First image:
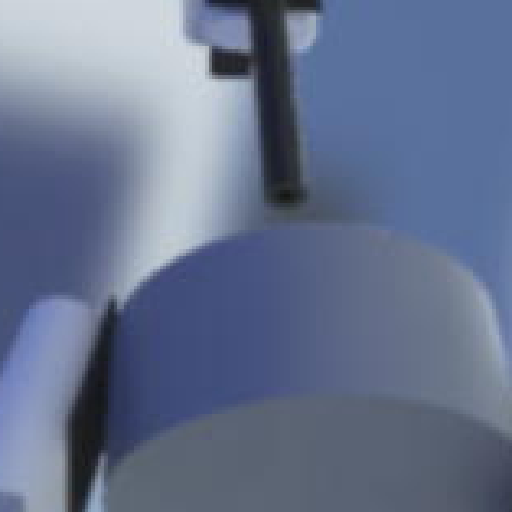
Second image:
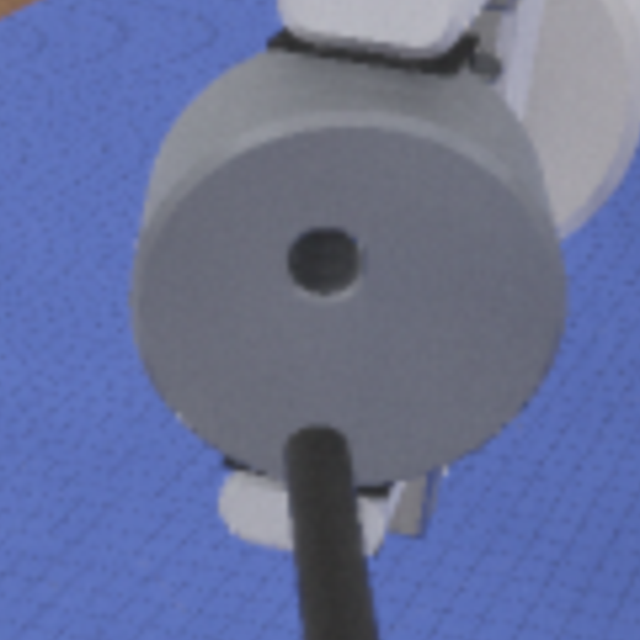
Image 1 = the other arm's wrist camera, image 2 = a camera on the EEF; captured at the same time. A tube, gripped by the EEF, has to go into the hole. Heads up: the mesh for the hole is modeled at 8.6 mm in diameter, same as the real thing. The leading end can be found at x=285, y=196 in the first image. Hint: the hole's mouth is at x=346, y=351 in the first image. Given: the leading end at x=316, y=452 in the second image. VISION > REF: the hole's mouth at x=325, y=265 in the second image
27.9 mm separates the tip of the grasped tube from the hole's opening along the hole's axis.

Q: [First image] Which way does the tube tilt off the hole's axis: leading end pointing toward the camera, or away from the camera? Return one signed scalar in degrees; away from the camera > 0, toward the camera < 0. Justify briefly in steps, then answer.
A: Leading end at x=285, y=196
30 mm back along its center line: x=271, y=54
If it were straight, that would be at x=274, y=65
The difference has a component of 11.5 px toward the camera
At about 4.31 px/mm, that's 11.5 / 4.31 = 2.7 mm
Its back end leans asin(2.7 / 30) = 5° that way, so its leading end points away from the camera
Final answer: 5
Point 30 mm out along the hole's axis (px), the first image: x=327, y=186
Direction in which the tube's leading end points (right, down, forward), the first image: [0.05, 0.78, -0.62]
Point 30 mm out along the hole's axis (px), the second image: x=325, y=409
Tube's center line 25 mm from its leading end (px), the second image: x=337, y=615
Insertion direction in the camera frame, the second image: [0.05, -0.57, 0.82]
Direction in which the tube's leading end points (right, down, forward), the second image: [-0.03, -0.60, 0.80]
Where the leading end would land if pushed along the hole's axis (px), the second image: x=317, y=316
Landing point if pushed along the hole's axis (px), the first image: x=298, y=350
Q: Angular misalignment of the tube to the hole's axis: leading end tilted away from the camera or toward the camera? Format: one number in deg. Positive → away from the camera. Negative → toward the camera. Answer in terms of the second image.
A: -2
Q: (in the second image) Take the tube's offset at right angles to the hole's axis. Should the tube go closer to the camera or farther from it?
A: Closer
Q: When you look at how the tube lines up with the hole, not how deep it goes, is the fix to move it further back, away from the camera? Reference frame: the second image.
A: No
